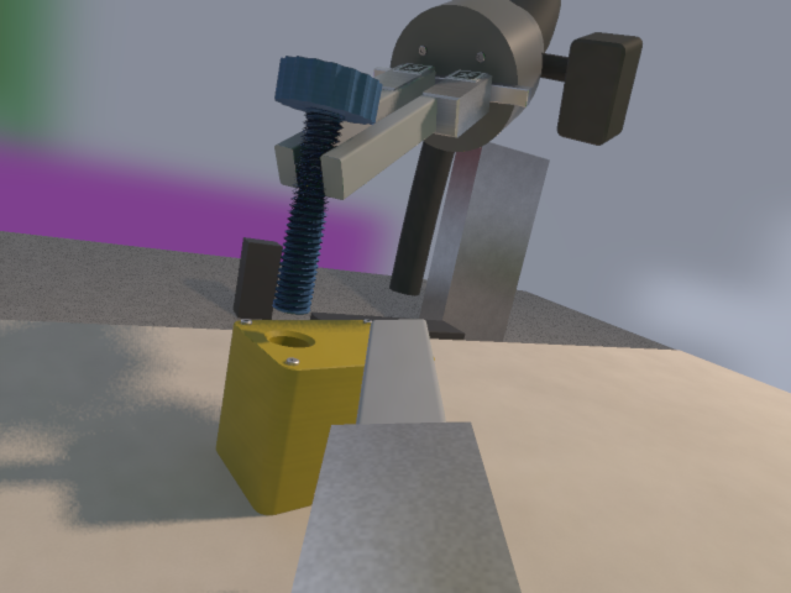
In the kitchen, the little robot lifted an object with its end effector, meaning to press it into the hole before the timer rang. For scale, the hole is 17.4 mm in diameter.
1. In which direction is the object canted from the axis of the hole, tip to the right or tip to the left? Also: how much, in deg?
0°

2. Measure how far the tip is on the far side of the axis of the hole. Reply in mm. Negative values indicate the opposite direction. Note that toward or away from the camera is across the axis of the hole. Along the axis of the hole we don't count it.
-2.0

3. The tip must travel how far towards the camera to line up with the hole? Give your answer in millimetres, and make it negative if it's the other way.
-2.0

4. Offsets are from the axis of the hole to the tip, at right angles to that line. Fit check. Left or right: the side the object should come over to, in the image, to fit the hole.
Right

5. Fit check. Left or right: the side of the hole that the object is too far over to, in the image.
Left
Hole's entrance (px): [290, 338]
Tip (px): [291, 309]
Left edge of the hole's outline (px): [269, 335]
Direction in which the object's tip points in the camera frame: [-0.21, 0.96, 0.20]
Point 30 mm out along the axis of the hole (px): [301, 269]
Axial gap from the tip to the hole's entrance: 13.2 mm
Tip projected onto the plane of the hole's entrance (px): [286, 339]
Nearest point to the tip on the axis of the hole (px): [295, 308]
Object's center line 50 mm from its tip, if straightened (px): [311, 187]
